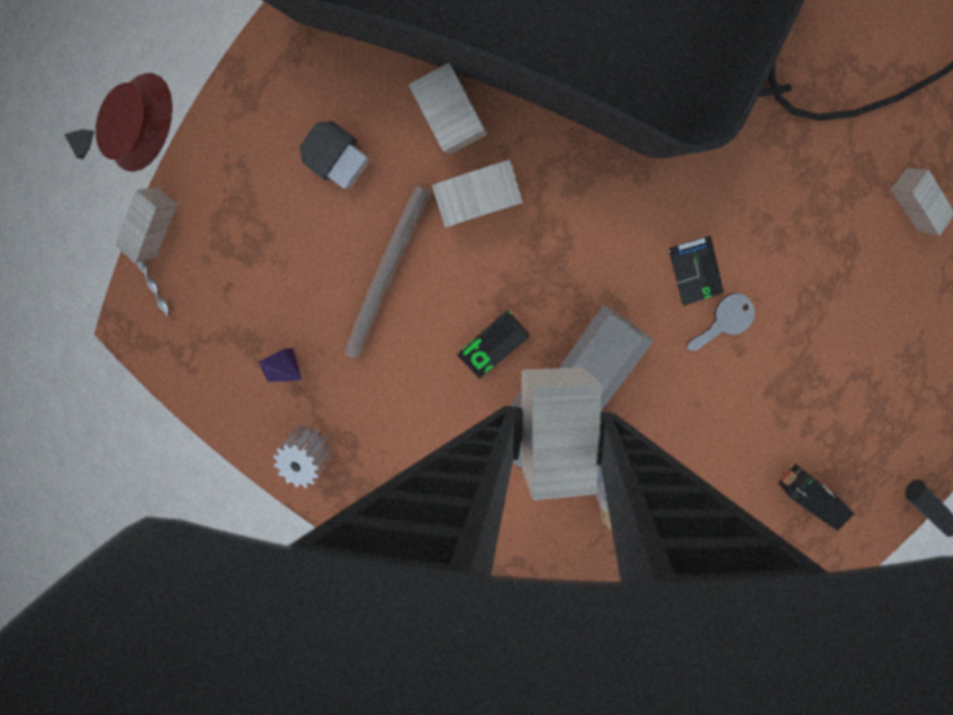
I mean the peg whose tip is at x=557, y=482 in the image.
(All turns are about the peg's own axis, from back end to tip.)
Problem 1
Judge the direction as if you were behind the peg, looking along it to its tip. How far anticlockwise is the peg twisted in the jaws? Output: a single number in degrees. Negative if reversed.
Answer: 13
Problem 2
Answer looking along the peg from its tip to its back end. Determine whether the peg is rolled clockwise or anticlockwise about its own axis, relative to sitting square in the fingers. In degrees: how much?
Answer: 13° clockwise
